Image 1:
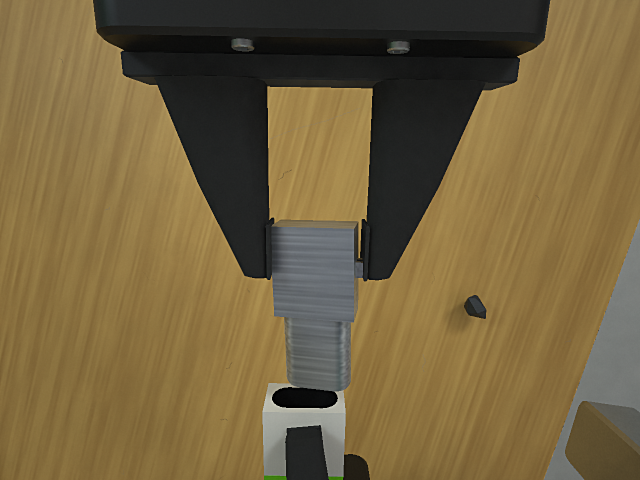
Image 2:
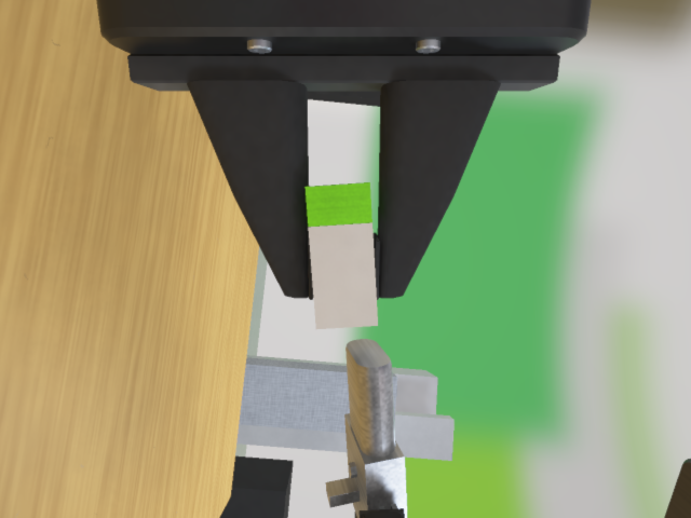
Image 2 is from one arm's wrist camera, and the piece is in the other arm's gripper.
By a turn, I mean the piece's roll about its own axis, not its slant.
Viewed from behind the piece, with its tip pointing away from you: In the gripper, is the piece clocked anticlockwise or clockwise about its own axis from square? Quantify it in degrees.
Clockwise, 12°
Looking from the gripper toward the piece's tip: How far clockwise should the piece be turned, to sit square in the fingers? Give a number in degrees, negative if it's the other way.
-12
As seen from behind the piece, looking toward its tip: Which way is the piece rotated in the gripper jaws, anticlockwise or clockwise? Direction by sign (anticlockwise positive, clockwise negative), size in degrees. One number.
-12
